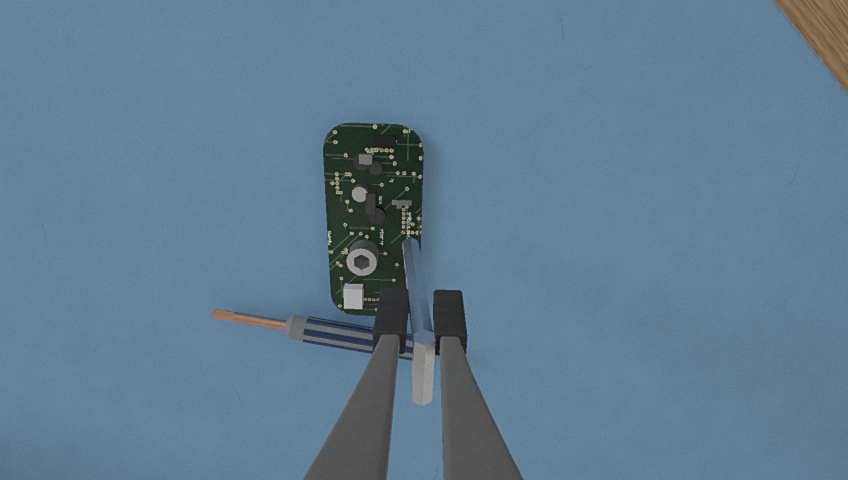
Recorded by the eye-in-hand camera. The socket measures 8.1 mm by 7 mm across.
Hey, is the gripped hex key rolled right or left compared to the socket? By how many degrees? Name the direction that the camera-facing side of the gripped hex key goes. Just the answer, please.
0°

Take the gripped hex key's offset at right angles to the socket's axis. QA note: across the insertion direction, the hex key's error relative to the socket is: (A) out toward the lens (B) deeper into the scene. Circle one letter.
A

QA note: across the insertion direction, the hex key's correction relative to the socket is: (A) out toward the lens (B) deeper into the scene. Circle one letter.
B

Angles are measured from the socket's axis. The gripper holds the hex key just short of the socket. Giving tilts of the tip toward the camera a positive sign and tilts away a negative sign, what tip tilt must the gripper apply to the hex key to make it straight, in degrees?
-4°

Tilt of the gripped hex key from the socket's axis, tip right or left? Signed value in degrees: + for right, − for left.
-7

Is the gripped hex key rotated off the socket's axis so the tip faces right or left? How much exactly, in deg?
7° left

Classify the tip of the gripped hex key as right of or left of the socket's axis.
right
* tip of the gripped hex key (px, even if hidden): x=410, y=244
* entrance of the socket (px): x=361, y=262
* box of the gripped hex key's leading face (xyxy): [403, 238, 416, 250]
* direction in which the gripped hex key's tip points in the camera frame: [-0.10, -0.49, 0.87]
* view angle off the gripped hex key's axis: 30°
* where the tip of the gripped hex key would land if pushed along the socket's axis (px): x=411, y=234
